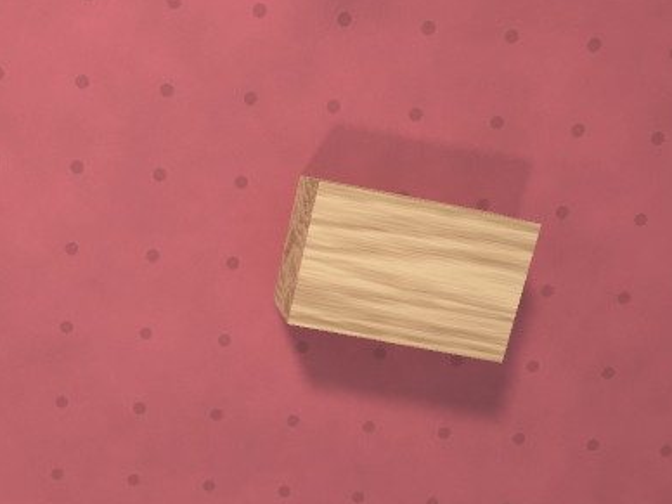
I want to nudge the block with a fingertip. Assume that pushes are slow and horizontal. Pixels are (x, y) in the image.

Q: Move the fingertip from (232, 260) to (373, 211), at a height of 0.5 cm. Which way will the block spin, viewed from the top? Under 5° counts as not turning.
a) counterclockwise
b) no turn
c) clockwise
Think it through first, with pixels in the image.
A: In the image, it goes mostly right.
The center of mass is at (396, 264). Projected to the push's height, it's at (385, 258).
The push's line passes above the center of mass.
Pushing right, above the center of mass, turns it clockwise.
Answer: c
